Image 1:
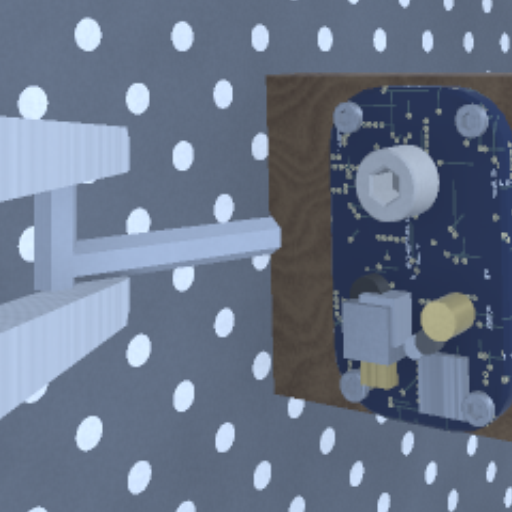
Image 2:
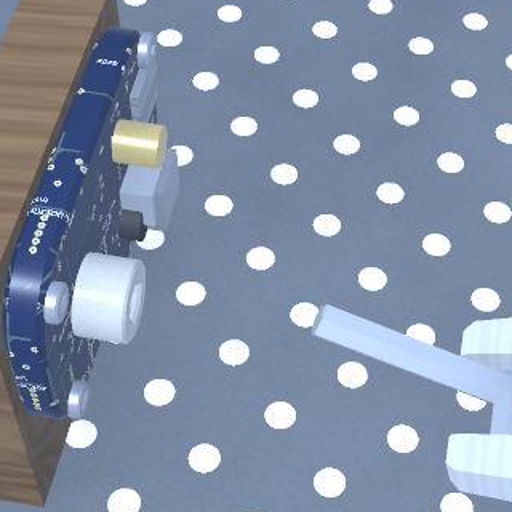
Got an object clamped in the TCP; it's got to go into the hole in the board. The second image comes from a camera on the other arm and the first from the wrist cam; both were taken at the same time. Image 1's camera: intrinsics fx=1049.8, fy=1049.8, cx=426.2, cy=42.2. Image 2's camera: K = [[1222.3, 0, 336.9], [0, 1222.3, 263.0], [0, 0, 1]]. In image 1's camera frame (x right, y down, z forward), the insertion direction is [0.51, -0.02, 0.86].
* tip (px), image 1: (273, 235)
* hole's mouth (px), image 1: (384, 186)
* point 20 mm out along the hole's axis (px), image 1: (312, 204)
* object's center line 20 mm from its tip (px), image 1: (146, 252)
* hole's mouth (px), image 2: (135, 302)
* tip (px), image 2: (317, 319)
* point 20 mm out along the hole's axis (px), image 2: (271, 324)
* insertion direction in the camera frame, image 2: [-0.99, -0.16, 0.05]
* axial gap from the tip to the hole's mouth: 26.3 mm
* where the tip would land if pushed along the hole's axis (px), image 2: (143, 291)
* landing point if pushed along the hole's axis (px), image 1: (372, 207)

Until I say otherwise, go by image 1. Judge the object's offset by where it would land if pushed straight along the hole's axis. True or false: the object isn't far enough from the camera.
False

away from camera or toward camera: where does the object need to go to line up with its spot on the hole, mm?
toward camera, 3.4 mm

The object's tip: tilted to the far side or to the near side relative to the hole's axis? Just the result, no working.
near side

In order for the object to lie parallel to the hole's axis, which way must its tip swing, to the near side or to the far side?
far side

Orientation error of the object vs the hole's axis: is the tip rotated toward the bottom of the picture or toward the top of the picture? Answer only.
down

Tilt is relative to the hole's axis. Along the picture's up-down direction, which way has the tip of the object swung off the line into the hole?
Downward

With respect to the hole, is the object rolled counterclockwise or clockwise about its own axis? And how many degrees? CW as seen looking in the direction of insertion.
clockwise, 1 degree

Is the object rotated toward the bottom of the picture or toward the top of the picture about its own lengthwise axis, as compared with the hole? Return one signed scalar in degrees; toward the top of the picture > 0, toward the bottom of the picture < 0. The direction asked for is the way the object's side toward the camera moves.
-1

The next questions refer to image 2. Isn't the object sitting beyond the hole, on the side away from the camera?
Yes

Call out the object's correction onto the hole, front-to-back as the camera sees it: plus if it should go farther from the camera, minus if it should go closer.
-4.1 mm
